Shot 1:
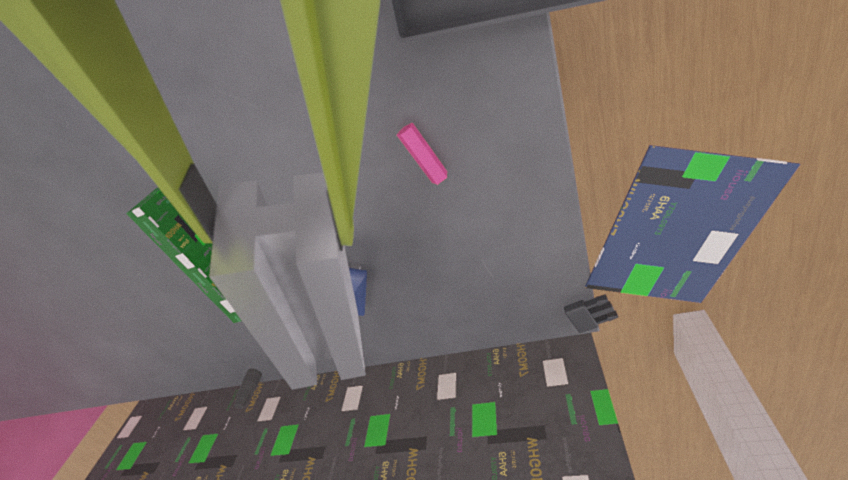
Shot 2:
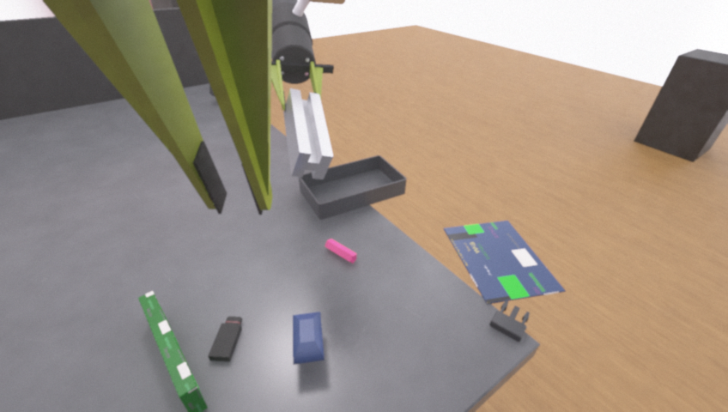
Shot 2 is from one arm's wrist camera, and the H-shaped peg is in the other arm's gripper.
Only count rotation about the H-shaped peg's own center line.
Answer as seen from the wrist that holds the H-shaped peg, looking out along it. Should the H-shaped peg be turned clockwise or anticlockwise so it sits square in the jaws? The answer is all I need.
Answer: Clockwise
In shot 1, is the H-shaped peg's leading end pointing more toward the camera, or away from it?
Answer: Away
